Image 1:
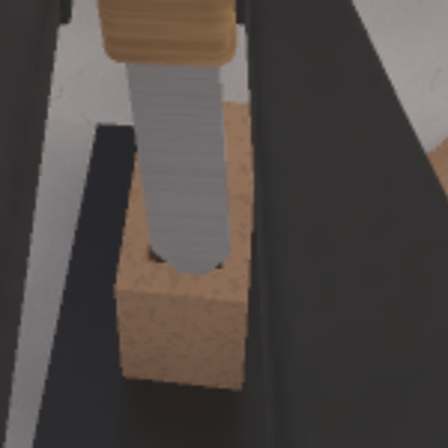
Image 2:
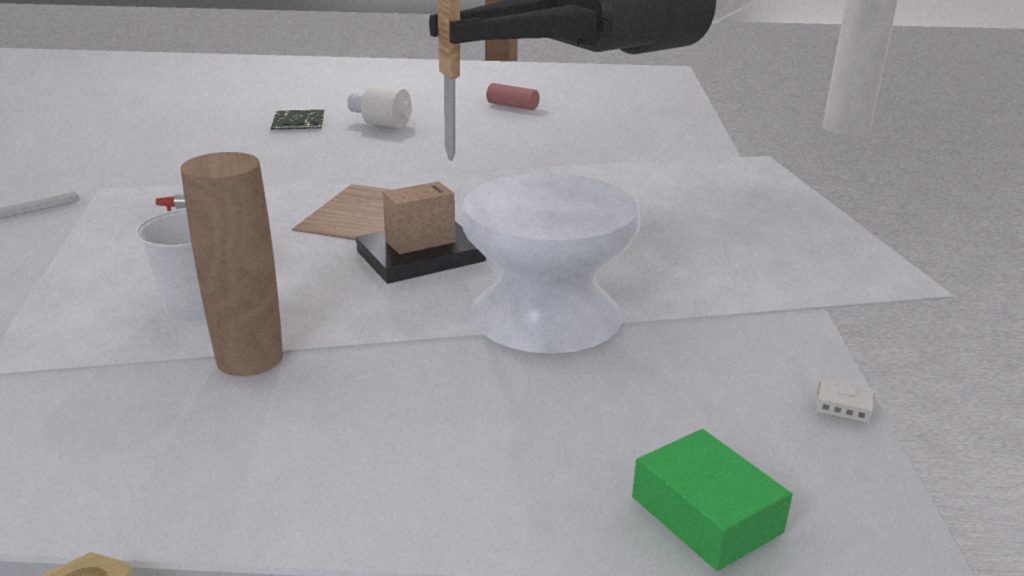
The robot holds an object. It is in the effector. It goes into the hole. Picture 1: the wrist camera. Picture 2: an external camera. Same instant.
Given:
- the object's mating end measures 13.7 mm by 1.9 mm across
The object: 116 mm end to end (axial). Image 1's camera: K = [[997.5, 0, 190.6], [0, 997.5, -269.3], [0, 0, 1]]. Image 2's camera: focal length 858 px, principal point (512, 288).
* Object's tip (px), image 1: (193, 271)
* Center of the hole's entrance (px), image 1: (184, 256)
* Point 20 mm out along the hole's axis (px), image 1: (184, 200)
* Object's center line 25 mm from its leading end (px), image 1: (185, 189)
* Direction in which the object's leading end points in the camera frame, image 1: [0.05, 0.83, 0.55]
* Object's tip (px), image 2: (450, 159)
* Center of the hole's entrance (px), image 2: (436, 188)
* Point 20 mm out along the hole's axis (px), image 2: (436, 161)
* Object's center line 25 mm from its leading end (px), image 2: (449, 125)
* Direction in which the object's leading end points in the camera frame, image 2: [-0.03, 0.85, 0.52]
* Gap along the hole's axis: 18.6 mm
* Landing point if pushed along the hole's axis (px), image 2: (450, 184)
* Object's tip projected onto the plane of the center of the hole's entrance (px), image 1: (193, 322)

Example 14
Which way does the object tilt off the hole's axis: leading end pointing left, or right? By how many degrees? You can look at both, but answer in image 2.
1° left

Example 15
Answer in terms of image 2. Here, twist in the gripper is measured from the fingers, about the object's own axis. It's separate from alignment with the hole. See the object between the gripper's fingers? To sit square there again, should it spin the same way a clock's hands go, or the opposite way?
It should spin the opposite way to a clock's hands, by 6°.

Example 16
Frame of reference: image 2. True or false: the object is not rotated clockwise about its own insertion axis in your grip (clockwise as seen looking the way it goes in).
False

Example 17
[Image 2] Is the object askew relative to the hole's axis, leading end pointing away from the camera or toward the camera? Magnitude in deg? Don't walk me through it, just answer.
3° away

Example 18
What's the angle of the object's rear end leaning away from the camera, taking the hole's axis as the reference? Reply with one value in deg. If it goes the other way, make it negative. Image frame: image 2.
-3

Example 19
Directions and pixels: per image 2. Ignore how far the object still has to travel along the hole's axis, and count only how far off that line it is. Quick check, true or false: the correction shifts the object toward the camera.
True

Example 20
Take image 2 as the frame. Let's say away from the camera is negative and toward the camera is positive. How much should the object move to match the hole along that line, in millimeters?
+7.7 mm
